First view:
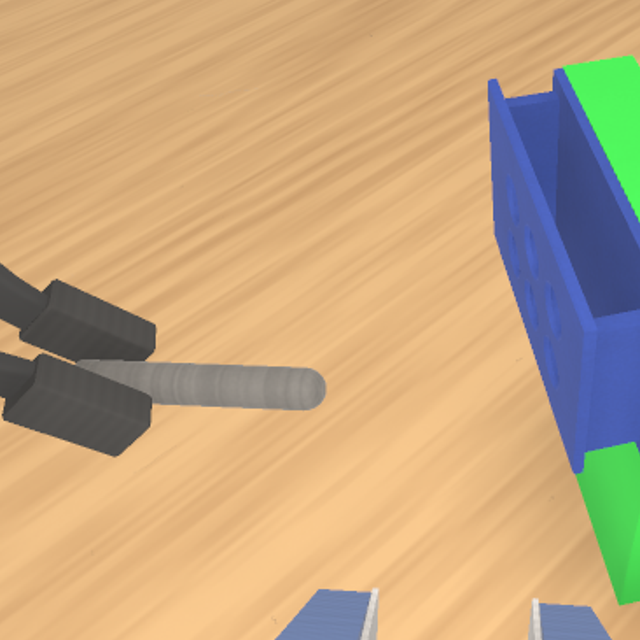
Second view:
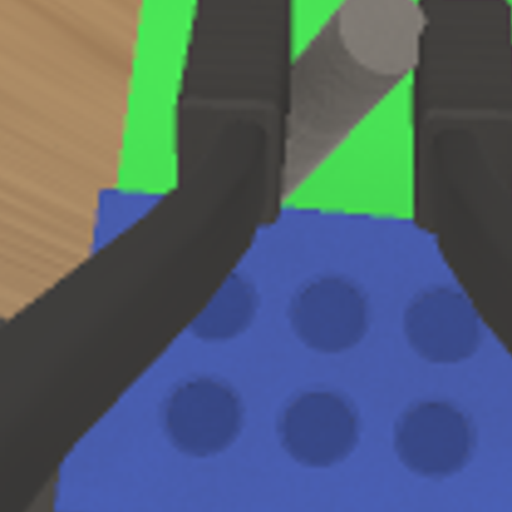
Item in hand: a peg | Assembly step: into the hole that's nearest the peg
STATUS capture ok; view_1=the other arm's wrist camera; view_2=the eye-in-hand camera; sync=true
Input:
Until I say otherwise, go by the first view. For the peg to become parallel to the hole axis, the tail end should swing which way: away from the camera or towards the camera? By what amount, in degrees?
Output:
14° towards
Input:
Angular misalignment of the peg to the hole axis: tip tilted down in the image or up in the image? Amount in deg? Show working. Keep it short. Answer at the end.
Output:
Tip at (325, 389)
30 mm back along its center line: (166, 383)
If it were straight, that would be at (152, 424)
The difference has a component of 39.0 px up in the image
At about 5.61 px/mm, that's 39.0 / 5.61 = 7.0 mm
Its tail end leans asin(7.0 / 30) = 13° that way, so its tip points down in the image
=> 13° down
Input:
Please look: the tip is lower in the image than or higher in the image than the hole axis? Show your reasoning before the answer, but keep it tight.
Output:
Tip at (325, 389), hole at (550, 362)
Gap along the axis ≈ 41.0 mm
Pushed straight in, it lands at (546, 345)
Its miss has a component of 17.8 px up in the image
Scale that way ≈ 5.43 px/mm
Offset = 17.8 / 5.43 = 3.3 mm
=> higher
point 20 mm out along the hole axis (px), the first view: (444, 384)
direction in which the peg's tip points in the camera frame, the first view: [0.99, 0.03, -0.11]
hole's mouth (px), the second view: (216, 300)
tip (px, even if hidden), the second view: (221, 210)
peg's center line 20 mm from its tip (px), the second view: (281, 142)
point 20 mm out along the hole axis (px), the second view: (206, 253)
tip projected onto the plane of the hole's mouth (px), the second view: (238, 314)
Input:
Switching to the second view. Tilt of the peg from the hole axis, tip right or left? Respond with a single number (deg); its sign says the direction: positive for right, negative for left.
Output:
-19
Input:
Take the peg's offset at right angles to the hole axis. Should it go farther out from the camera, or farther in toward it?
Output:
Farther out from the camera, 2.3 mm.
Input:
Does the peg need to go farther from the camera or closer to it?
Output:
Farther from the camera, by 2.3 mm.
